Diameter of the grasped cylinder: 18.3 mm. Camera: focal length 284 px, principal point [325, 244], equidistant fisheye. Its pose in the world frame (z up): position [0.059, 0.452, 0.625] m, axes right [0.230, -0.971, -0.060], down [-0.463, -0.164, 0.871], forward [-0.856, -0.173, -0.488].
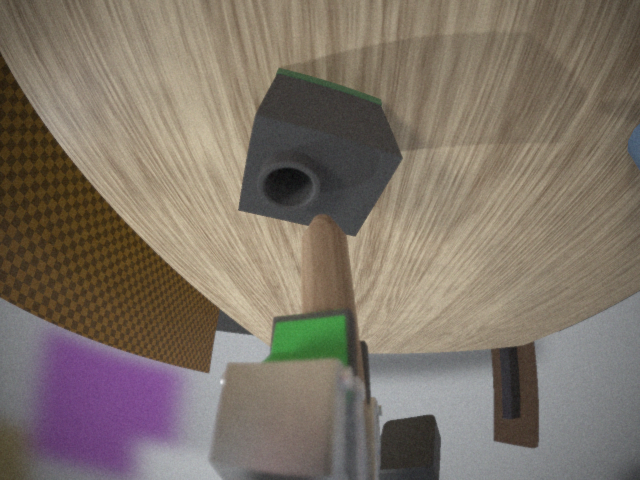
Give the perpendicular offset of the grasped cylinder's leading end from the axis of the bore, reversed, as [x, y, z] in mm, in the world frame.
[6.3, 16.1, -1.0]

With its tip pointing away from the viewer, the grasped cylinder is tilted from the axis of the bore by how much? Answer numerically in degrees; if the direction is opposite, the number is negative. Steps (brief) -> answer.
Tip at [322, 220]
30 mm back along its center line: [326, 282]
If it were straight, that would be at [322, 281]
The difference has a component of 1.1 px away from the viewer
At about 1.53 px/mm, that's 1.1 / 1.53 = 0.7 mm
Its tail end leans asin(0.7 / 30) = 1° that way, so its tip points toward the viewer
=> -1

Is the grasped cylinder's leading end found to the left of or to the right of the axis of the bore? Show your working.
Tip at [322, 220], bore at [288, 188]
Gap along the axis ≈ 9.3 mm
Pushed straight in, it lands at [322, 206]
Its miss has a component of 35.1 px to the right
Scale that way ≈ 2.32 px/mm
Offset = 35.1 / 2.32 = 15.1 mm
=> right

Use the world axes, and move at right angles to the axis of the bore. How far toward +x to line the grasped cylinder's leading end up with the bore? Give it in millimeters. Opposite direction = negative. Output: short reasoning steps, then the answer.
Move to the right ≈ -15.1 mm, along [0.13, -0.99, -0.04]
Move away from the viewer ≈ -8.5 mm, along [-0.97, -0.14, 0.19]
x: -15.1 × 0.13 + -8.5 × -0.97 = 6.3 mm
=> 6.3

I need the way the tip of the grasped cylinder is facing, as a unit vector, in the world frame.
[-0.18, 0.08, -0.98]

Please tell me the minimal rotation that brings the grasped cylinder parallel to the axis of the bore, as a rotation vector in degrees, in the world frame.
[-3, 1, 1]

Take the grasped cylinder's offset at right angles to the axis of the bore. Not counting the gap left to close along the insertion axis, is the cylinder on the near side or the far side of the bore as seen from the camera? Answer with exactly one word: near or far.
far

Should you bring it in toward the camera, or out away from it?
In toward the camera
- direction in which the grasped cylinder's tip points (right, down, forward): [-0.06, -0.78, 0.62]
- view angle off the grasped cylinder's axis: 47°
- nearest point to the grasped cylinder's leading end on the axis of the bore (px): [286, 203]
